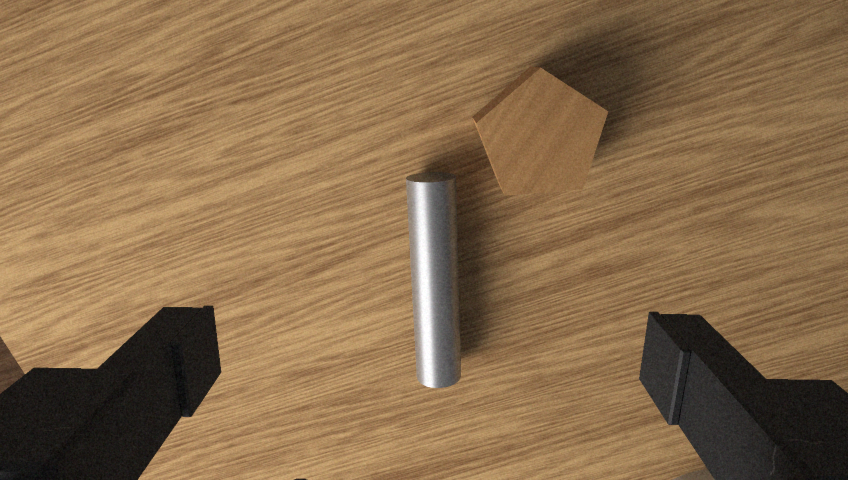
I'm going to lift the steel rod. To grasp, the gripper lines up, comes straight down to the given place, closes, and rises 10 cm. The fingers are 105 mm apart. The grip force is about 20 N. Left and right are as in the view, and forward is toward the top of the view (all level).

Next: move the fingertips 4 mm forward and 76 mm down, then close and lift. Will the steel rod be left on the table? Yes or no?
Yes

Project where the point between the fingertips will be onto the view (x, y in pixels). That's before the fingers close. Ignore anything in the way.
(432, 234)

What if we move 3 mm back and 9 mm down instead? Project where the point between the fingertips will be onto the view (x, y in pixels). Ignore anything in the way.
(429, 336)

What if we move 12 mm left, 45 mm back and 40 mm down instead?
(393, 403)
